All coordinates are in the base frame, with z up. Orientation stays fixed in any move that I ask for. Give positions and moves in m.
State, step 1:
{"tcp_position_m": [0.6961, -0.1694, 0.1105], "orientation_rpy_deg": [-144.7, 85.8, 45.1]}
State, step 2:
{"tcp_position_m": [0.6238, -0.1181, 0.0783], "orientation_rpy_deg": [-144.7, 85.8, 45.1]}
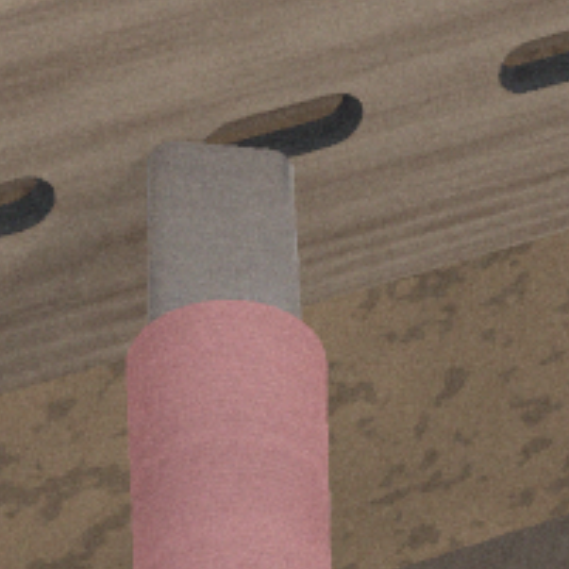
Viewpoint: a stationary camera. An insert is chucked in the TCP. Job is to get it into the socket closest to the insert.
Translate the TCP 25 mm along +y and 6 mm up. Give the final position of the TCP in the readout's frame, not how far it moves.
[0.6238, -0.0931, 0.0843]
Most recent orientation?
[-144.7, 85.8, 45.1]
